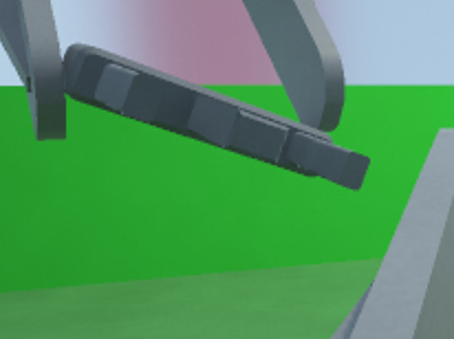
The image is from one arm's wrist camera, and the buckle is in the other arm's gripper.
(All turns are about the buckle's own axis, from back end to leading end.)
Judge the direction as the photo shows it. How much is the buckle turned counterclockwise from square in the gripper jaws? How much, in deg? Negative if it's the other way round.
-22

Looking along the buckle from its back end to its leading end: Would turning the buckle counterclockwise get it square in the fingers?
No
